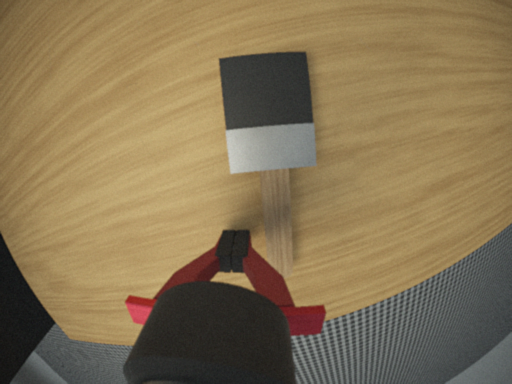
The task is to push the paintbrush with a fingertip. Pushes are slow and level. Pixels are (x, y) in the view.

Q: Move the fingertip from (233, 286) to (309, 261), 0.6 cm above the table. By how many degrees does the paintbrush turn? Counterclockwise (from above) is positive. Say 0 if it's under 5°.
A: 20
